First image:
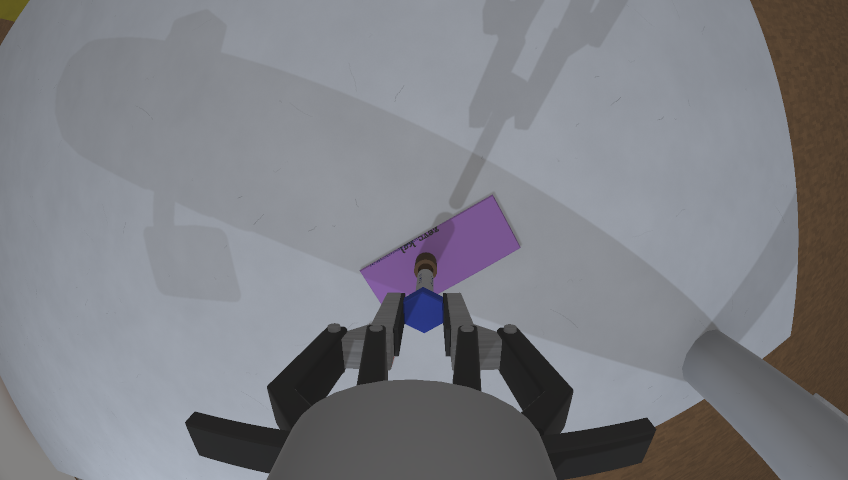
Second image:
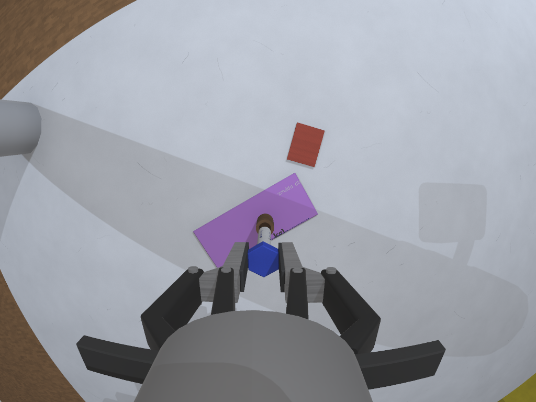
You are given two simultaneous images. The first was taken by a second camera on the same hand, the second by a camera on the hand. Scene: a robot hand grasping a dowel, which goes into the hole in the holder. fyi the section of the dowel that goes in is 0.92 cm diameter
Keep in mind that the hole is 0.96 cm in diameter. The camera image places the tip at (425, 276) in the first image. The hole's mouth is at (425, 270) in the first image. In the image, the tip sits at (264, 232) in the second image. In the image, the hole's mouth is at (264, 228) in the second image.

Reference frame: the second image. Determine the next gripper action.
It's lined up and straight, so slide it straight in.
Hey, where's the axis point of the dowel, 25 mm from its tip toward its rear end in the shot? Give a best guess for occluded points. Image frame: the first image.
(424, 290)
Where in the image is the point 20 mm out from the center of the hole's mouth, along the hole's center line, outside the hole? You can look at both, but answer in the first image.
(425, 280)
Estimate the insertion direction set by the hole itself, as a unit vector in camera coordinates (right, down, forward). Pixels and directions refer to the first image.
[0.02, -0.19, 0.98]
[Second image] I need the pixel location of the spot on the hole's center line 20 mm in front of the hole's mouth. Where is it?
(264, 236)
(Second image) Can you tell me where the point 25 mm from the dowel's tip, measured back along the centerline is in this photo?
(264, 244)
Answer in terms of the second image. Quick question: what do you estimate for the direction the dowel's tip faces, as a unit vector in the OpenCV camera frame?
[0.02, -0.19, 0.98]
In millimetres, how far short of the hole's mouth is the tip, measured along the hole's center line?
11 mm
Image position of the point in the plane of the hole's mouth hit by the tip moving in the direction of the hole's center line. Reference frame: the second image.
(264, 228)
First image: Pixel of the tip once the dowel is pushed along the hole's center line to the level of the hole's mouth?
(425, 271)
